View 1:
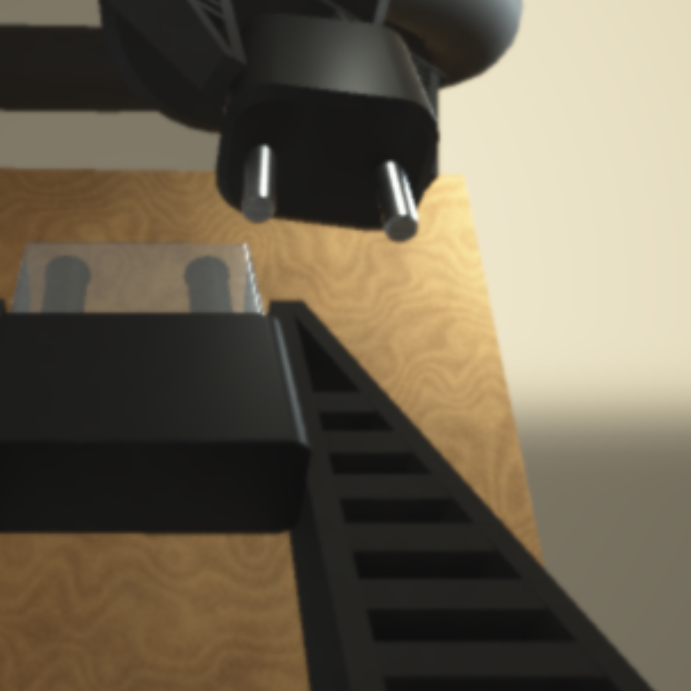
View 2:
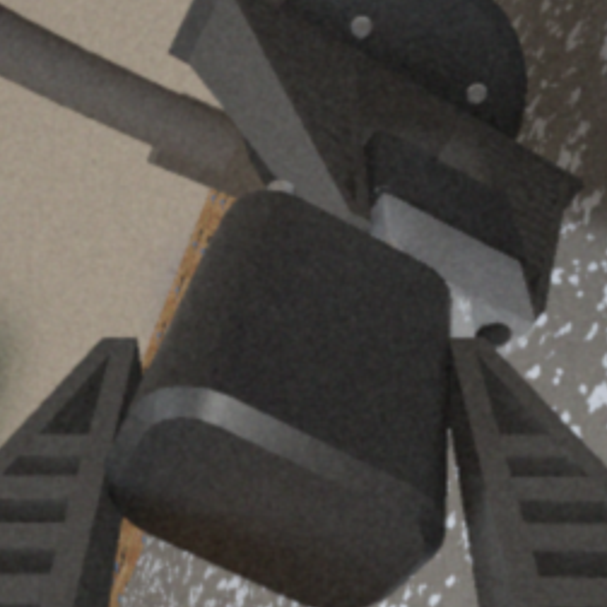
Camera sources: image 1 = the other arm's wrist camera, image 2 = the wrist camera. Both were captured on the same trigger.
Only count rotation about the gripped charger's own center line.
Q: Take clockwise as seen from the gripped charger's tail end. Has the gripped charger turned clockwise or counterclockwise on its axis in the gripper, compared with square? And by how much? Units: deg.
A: Clockwise, 27 deg
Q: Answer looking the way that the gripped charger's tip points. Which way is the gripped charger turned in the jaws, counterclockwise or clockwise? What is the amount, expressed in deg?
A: Clockwise, 27 deg
